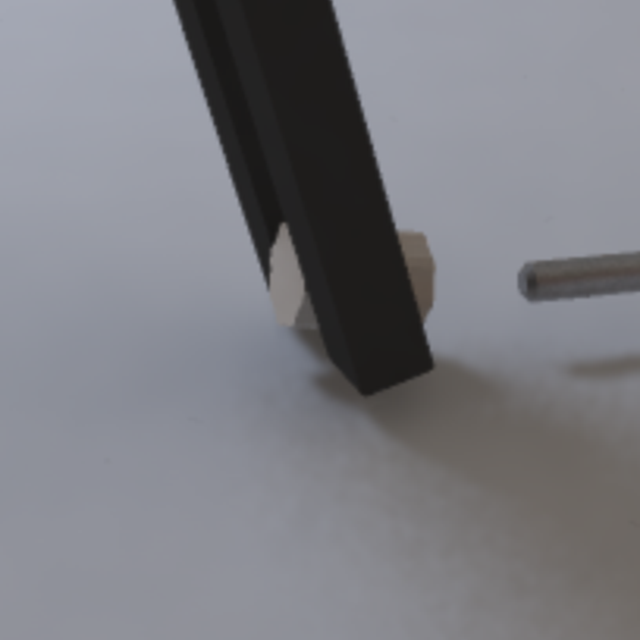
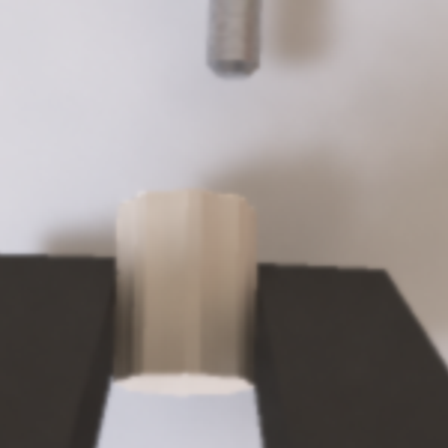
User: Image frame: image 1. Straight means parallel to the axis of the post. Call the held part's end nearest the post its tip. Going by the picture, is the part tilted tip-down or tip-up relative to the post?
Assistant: tip-down
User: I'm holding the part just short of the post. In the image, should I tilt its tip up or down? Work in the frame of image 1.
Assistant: Up
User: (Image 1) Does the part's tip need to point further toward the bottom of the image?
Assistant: No
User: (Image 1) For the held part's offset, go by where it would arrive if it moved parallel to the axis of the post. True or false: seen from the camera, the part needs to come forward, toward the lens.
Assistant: True
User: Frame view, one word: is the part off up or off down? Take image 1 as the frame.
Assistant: up
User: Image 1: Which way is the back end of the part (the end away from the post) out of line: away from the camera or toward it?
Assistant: Toward it
